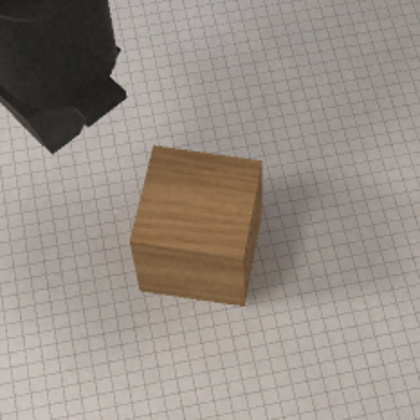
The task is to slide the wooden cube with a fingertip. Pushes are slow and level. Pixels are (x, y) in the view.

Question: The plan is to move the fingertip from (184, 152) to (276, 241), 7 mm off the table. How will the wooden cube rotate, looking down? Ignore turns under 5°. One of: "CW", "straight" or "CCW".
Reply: CW
